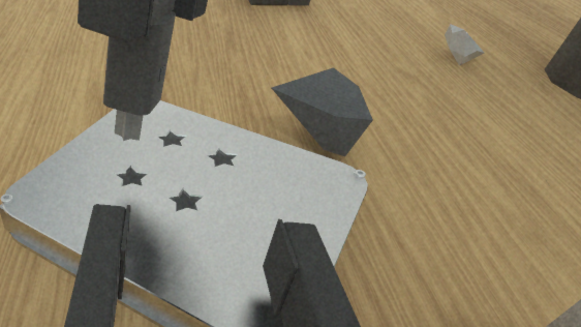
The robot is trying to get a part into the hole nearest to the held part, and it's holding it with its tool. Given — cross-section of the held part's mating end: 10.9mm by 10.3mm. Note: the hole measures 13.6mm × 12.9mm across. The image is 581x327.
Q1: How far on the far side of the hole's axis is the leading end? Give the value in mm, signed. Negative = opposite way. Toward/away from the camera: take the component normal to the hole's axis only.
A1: 1.2
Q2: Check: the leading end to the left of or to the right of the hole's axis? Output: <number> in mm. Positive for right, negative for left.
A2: -1.7
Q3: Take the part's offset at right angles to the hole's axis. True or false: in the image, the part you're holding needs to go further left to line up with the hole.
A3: False
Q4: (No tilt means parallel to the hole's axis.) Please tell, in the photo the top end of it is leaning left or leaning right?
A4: right
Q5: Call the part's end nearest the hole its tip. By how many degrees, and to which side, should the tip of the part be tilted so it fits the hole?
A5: 6° to the right
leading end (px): (128, 135)
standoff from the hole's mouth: 20.4 mm
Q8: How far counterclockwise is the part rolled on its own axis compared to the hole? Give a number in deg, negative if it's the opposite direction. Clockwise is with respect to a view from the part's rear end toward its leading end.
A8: 14
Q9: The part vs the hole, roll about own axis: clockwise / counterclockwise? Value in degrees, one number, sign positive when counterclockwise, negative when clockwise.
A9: 14
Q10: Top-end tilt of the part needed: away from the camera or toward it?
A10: The top end needs tilting 6° toward the camera.
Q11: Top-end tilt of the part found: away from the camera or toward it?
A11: The top end is tilted 6° away from the camera.
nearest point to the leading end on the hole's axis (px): (132, 137)
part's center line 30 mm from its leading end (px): (137, 60)
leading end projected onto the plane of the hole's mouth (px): (127, 174)
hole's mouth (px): (131, 176)
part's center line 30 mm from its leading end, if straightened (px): (128, 63)
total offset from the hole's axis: 2.1 mm
